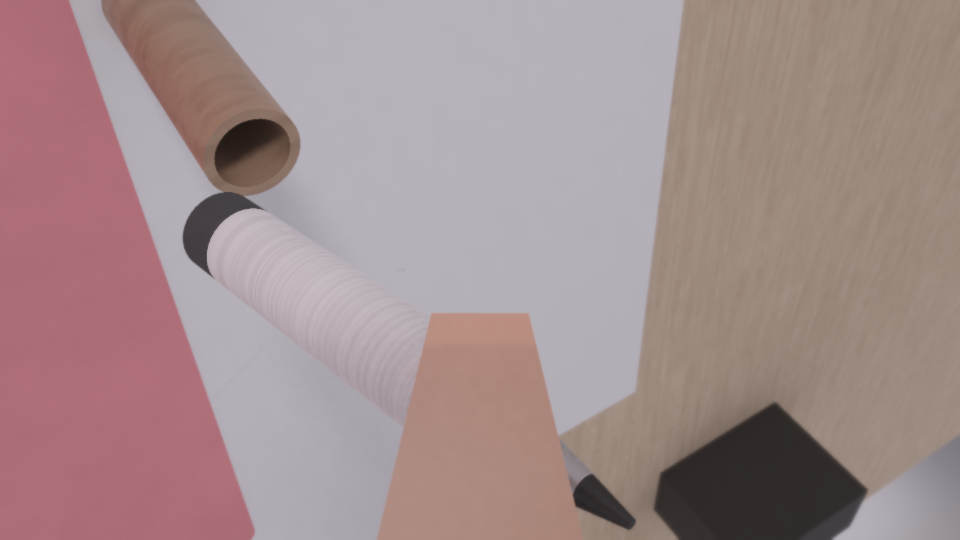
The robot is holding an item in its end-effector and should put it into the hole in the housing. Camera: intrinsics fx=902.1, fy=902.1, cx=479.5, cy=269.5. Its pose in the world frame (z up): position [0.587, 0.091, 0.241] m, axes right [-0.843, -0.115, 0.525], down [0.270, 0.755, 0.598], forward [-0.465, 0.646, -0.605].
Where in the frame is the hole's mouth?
(253, 153)

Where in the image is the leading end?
(218, 229)

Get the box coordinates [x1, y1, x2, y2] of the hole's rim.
[214, 118, 290, 186]

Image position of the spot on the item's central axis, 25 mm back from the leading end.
(287, 278)

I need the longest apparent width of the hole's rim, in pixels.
80 px

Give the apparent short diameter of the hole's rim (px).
63 px

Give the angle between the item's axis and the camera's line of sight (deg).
36.5°

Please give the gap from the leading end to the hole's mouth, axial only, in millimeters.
19.2 mm

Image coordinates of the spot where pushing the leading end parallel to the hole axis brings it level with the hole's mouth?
(187, 177)

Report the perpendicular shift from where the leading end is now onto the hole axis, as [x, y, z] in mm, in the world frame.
[-14.7, -2.5, 0.0]

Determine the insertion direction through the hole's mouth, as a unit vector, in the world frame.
[0.00, 0.00, -1.00]

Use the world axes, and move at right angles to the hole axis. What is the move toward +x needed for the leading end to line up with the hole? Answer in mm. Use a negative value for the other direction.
-14.7

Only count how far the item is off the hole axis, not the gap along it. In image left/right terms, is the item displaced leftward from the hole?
Yes

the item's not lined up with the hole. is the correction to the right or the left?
to the right

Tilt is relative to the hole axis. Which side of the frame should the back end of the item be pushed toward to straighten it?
Left

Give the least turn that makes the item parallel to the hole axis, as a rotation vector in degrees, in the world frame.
[-11, 10, 0]

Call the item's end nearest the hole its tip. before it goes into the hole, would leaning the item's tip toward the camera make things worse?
no

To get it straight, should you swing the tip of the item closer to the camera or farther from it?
closer
